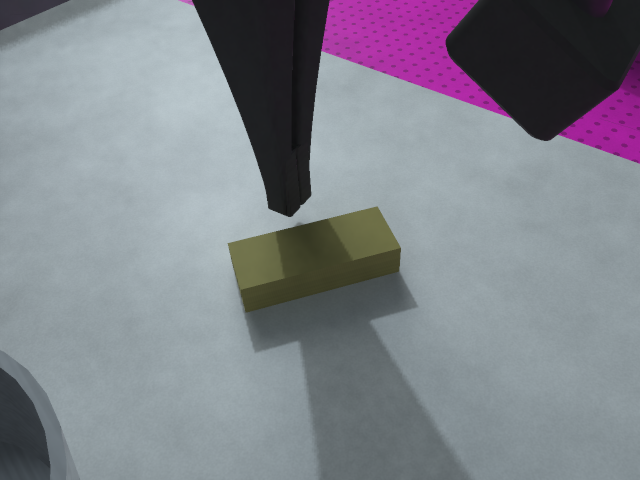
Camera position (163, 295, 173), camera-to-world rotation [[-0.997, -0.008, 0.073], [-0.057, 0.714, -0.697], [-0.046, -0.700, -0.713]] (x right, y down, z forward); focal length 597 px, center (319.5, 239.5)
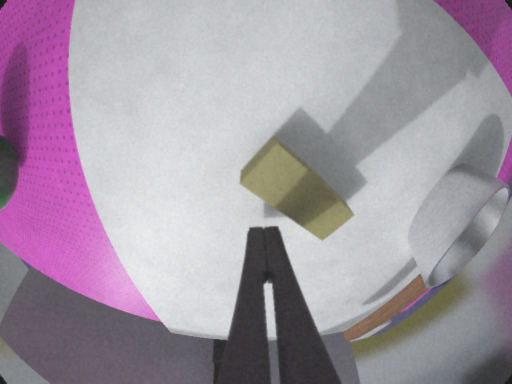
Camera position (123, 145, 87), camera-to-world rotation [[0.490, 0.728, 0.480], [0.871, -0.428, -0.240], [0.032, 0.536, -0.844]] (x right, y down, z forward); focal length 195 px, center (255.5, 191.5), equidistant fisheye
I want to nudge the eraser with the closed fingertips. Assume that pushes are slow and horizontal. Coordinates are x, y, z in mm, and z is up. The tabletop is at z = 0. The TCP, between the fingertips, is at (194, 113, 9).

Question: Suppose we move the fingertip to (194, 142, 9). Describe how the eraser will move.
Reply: It slides, and turns counterclockwise by about 30° (seen from above).
